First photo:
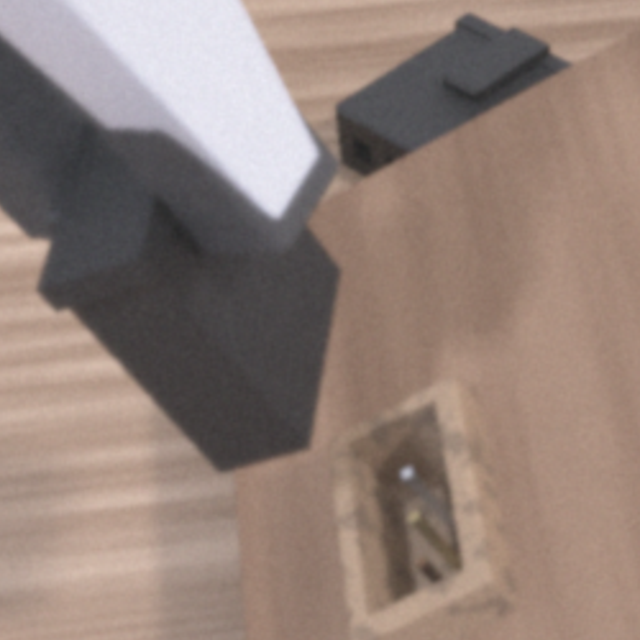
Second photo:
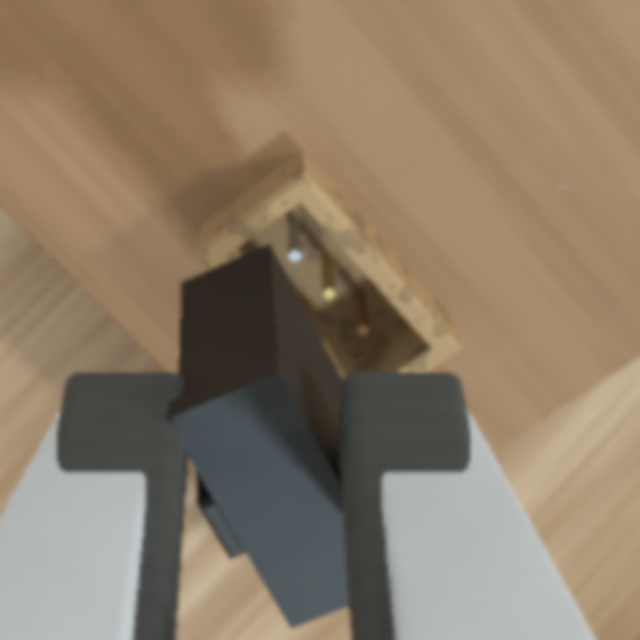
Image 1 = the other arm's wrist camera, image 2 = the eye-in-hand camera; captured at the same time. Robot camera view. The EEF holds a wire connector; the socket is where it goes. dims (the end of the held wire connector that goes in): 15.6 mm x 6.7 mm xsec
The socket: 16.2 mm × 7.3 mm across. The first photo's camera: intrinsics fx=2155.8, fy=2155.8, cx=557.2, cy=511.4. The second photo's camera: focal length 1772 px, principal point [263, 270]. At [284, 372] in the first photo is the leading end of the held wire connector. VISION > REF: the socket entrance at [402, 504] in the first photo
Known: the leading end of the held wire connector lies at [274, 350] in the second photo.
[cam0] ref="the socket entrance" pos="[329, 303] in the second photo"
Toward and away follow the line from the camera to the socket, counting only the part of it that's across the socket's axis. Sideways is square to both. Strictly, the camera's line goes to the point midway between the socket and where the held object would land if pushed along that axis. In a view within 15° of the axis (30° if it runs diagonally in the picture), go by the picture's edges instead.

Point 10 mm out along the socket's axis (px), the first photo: [321, 416]
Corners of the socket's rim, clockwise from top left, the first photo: [345, 444], [434, 398], [464, 569], [367, 617]
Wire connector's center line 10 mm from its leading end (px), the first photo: [200, 272]
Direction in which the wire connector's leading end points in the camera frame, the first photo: [0.43, 0.58, 0.69]
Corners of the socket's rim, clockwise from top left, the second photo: [224, 257], [300, 201], [432, 347], [357, 398]
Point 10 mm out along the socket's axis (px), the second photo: [334, 372]
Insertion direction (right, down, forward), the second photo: [0.00, -0.47, 0.88]
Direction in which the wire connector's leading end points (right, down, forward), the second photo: [-0.03, -0.45, 0.89]
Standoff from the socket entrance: 11.0 mm
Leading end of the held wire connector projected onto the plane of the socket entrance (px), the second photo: [273, 275]
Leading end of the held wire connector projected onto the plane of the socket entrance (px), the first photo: [373, 468]
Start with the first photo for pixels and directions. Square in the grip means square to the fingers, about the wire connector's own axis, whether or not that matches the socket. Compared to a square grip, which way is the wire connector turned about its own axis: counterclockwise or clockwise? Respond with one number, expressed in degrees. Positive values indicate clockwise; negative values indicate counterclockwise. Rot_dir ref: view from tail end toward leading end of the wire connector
-25.4
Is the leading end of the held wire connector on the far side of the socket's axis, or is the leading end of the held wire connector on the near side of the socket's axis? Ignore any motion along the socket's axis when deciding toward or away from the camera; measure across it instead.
Far side
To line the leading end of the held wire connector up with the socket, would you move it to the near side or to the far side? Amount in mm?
4.9 mm to the near side
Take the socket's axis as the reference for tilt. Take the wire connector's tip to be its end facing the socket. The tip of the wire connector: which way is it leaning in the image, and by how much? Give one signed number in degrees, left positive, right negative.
2.2°
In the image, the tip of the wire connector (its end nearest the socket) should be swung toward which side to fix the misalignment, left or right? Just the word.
right
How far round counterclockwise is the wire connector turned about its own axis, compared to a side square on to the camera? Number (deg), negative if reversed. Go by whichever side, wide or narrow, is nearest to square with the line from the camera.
-35.9
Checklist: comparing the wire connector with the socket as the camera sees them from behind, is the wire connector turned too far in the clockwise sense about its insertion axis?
Yes
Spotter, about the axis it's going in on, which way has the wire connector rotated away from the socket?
Clockwise
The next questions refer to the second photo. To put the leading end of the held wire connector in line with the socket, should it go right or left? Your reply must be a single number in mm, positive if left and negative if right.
-4.1
